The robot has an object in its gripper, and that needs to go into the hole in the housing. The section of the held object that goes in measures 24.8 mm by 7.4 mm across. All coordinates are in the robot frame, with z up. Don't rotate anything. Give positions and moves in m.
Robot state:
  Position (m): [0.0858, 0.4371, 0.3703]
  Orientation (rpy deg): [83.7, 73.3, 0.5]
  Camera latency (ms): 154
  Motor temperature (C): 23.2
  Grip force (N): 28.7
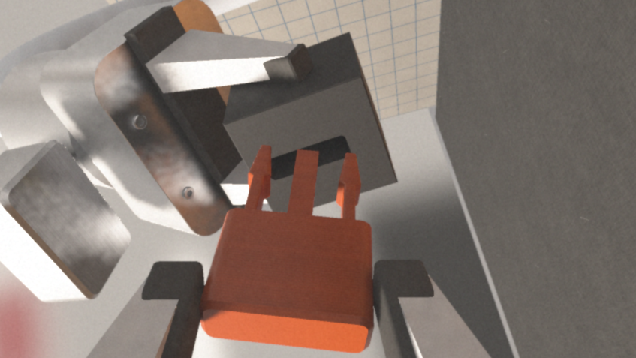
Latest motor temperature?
23.2 C
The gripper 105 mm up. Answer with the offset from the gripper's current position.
[0.0000, 0.0000, 0.1050]
